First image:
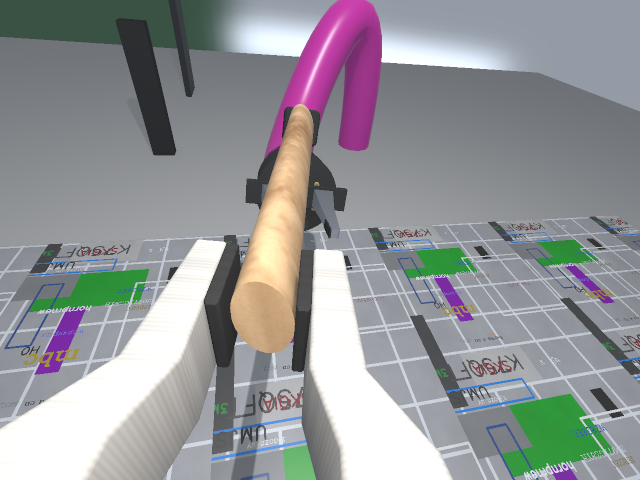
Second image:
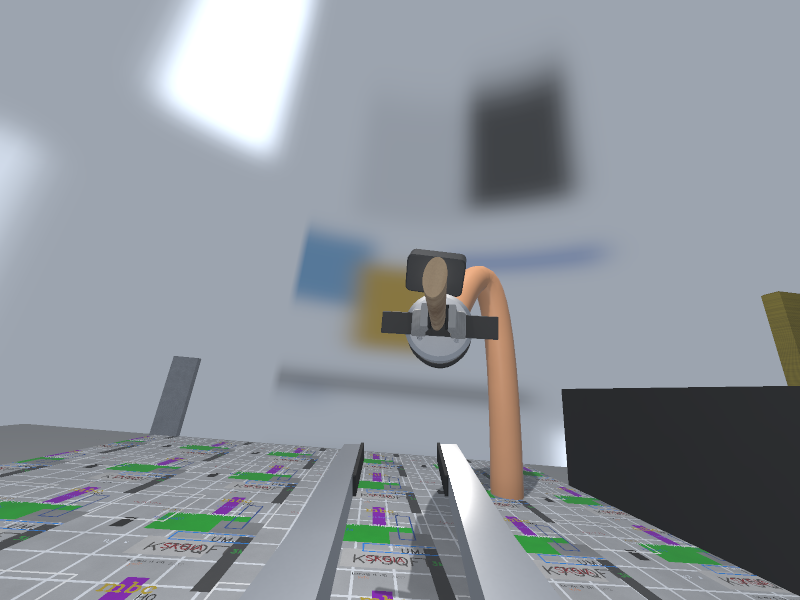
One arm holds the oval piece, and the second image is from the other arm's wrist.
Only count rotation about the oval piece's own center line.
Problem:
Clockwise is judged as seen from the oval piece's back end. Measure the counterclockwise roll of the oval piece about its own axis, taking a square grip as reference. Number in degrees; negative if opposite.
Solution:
7
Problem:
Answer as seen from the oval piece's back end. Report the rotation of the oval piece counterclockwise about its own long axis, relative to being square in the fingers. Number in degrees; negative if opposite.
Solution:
7
